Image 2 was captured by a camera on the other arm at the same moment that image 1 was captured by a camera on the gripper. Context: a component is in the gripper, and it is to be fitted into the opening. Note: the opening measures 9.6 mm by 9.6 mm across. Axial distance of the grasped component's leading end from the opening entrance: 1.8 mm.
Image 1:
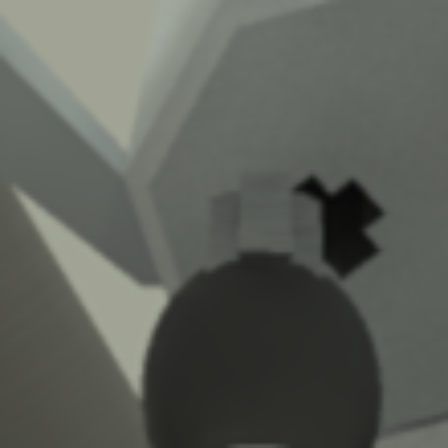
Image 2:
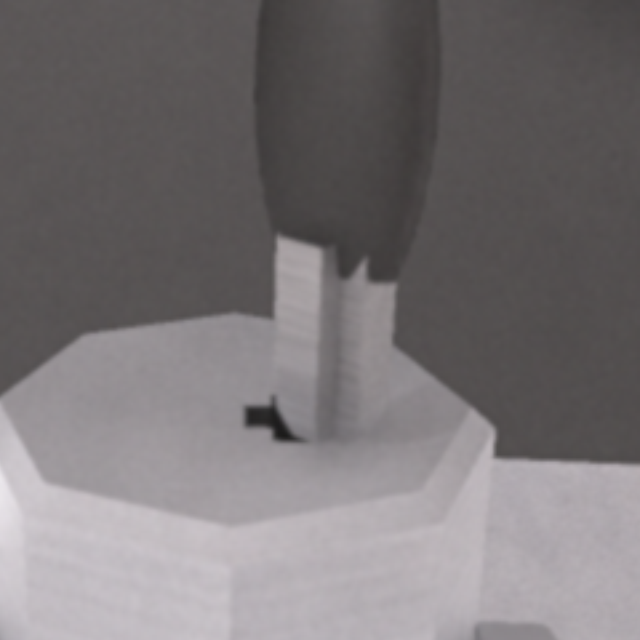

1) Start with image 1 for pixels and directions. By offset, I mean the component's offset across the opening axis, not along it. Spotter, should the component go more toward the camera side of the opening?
No

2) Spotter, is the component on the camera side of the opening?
Yes

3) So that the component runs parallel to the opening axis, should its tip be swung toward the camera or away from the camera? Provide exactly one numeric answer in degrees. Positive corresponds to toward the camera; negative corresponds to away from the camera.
-1

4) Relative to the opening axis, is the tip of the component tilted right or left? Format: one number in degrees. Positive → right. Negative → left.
-1

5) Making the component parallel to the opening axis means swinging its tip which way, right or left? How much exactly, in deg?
right, 1 degree

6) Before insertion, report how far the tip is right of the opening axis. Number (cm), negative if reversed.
-0.55

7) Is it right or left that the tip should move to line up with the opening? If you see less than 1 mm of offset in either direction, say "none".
right

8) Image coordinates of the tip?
(264, 206)

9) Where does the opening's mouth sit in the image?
(327, 227)

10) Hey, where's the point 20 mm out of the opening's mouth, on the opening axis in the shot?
(330, 335)

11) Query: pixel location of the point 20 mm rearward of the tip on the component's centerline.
(262, 317)

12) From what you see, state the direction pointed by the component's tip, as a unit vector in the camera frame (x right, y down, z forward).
[0.02, -0.33, 0.94]

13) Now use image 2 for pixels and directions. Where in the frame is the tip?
(328, 428)

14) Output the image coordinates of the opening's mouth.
(297, 417)

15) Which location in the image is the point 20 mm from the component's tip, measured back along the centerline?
(338, 206)

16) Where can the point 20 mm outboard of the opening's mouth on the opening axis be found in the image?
(304, 206)

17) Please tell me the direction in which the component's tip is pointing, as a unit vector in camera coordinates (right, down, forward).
[0.00, 0.94, 0.35]

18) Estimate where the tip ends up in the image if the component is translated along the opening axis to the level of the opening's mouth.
(327, 447)

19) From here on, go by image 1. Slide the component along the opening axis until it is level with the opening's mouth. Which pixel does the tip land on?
(264, 198)
